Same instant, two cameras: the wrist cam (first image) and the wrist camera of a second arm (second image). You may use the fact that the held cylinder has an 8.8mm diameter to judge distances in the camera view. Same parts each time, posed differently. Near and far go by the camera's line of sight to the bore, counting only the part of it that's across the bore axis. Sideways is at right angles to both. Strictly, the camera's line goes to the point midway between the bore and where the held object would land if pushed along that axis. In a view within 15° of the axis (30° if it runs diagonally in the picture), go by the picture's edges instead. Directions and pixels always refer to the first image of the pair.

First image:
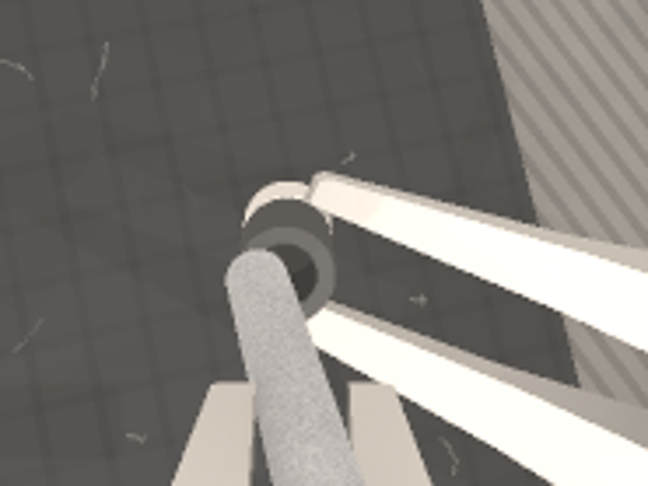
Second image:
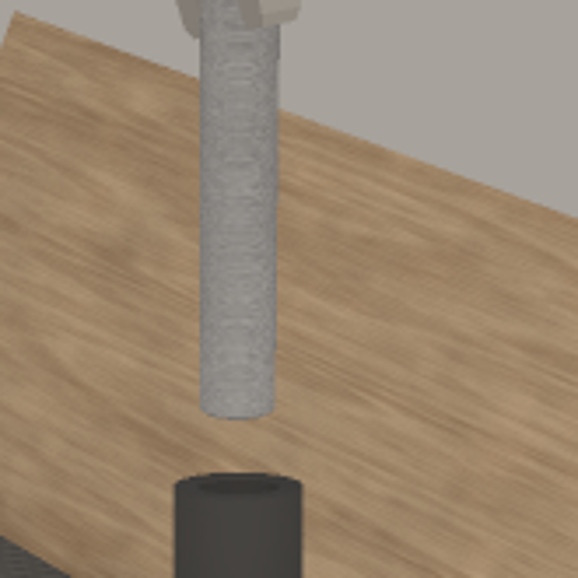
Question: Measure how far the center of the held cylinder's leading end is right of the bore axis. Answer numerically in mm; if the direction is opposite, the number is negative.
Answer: -3.9
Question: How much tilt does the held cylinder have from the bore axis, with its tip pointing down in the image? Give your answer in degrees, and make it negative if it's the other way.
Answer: -3
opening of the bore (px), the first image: (285, 276)
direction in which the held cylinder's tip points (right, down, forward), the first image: [-0.13, -0.10, 0.99]

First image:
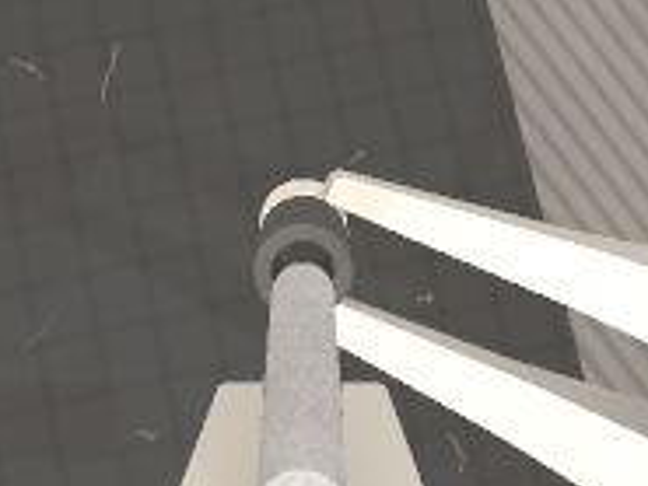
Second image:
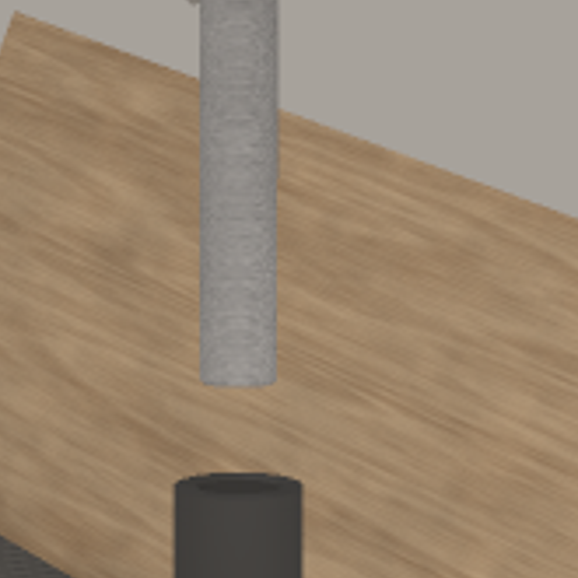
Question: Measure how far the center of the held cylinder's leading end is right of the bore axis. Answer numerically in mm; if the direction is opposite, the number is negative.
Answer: 0.0
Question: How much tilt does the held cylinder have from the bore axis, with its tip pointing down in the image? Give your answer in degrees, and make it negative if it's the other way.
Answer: 0
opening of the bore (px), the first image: (303, 272)
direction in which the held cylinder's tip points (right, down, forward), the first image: [-0.01, -0.05, 1.00]

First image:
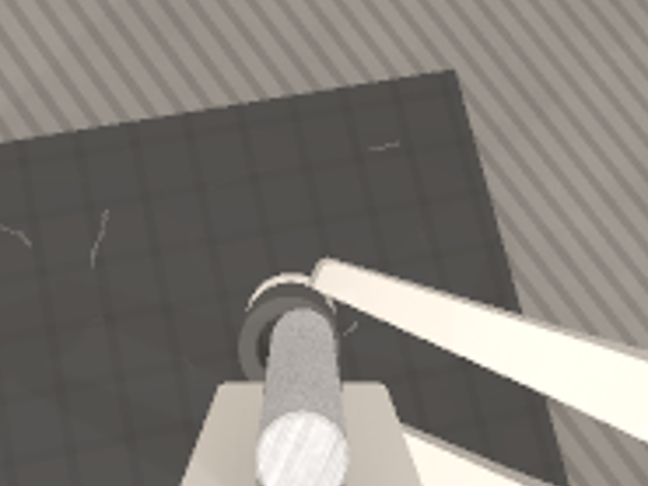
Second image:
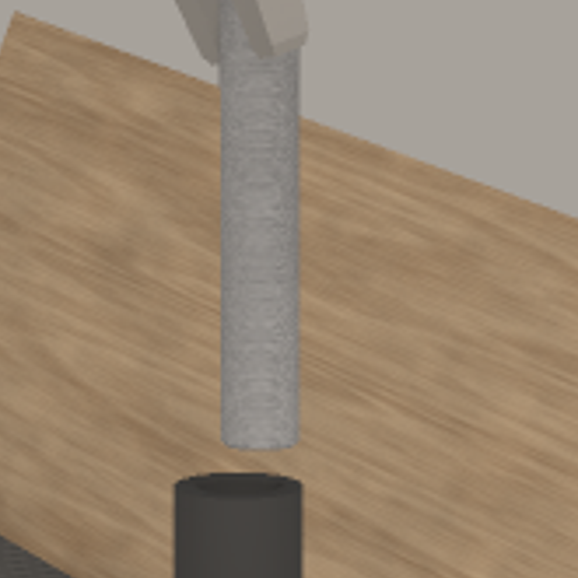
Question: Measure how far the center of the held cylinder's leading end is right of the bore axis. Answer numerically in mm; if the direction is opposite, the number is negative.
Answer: 1.9
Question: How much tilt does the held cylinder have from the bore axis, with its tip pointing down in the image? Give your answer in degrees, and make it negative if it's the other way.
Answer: 0
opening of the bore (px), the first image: (289, 348)
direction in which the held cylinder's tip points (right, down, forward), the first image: [-0.01, 0.10, 0.99]

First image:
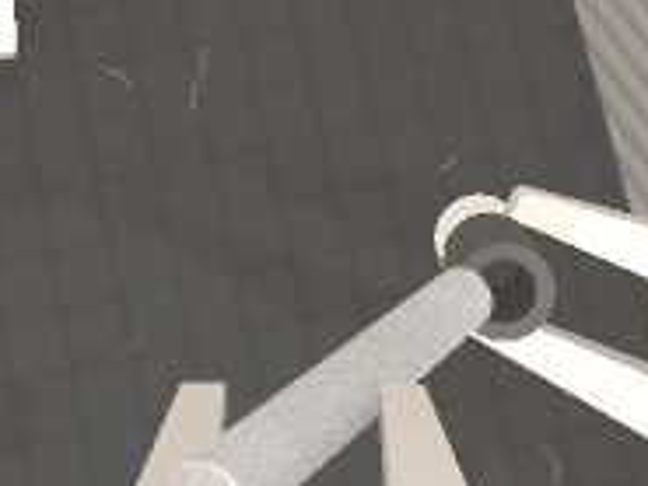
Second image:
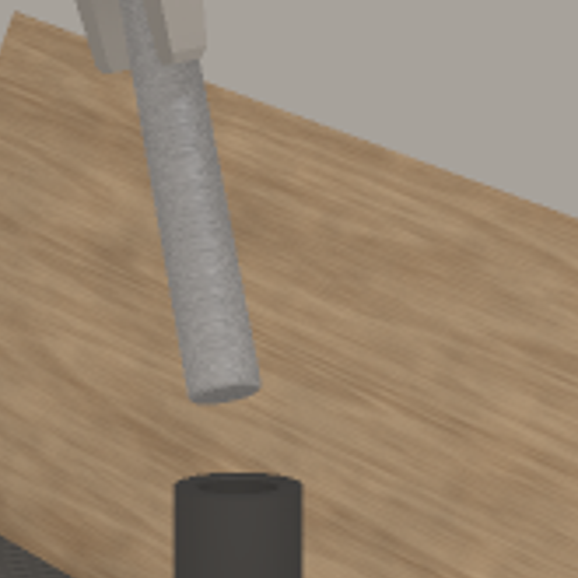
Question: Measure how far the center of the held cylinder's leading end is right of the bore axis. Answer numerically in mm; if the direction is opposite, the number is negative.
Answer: -5.9
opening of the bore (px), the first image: (504, 292)
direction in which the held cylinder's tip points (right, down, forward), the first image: [0.40, -0.05, 0.92]
